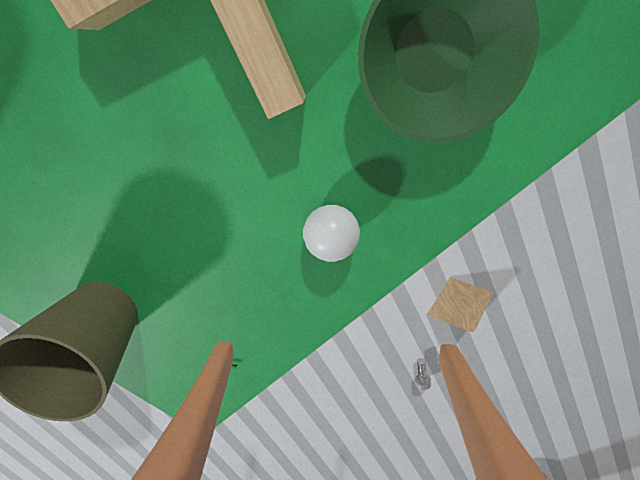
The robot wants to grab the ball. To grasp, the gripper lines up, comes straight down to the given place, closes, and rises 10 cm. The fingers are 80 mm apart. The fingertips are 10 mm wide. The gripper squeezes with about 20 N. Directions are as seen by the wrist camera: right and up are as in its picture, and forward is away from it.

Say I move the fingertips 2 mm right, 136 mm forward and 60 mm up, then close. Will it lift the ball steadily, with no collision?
No.

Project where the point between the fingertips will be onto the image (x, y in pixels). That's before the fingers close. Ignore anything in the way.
[330, 216]

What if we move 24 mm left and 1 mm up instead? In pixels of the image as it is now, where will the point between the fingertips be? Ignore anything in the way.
[274, 348]

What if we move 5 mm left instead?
[322, 351]

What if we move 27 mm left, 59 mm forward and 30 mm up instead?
[281, 264]

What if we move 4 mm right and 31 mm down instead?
[345, 431]
